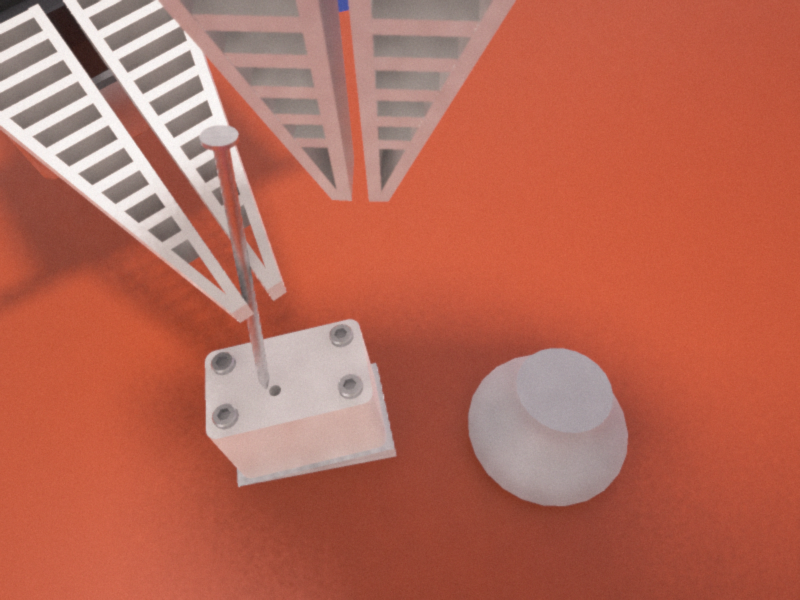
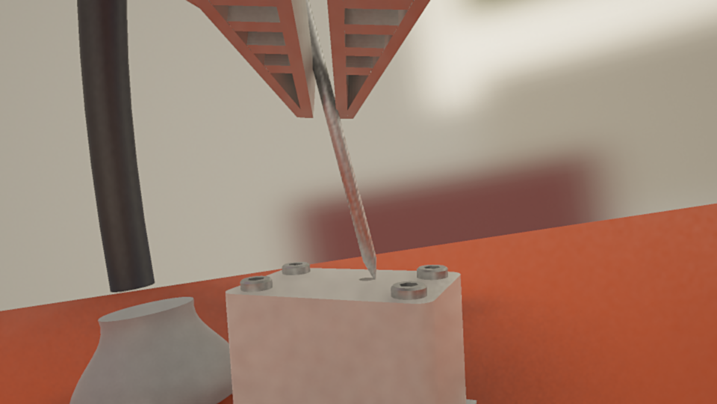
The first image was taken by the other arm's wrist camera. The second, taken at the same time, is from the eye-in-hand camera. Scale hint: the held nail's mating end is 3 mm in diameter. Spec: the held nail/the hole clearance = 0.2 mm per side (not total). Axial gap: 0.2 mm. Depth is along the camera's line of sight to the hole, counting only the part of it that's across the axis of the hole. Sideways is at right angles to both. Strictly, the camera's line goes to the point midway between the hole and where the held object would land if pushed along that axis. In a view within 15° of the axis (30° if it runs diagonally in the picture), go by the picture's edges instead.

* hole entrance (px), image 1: (275, 390)
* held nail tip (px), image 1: (266, 389)
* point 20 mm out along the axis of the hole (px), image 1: (252, 352)
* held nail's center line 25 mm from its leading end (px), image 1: (255, 331)
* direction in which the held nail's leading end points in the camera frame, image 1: [-0.06, 0.67, 0.74]
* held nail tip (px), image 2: (375, 279)
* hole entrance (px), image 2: (366, 279)
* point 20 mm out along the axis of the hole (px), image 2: (361, 187)
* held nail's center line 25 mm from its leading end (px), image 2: (345, 166)
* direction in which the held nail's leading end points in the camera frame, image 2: [0.25, 0.97, 0.05]
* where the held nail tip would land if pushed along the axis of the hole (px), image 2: (375, 280)
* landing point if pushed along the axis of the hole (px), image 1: (266, 389)

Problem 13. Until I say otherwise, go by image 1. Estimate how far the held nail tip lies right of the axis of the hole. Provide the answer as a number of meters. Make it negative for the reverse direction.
-0.0019

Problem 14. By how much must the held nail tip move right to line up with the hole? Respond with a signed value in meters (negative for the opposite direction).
0.0019

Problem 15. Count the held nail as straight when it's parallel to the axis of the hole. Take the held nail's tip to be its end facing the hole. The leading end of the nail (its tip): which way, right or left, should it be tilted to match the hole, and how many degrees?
Right, 11°

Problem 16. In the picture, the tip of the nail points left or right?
left

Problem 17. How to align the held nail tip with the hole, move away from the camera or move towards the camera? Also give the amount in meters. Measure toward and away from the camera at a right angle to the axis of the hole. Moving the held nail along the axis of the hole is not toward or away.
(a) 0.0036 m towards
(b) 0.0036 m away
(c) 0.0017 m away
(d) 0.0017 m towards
d

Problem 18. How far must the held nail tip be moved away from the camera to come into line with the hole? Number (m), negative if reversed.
-0.0017
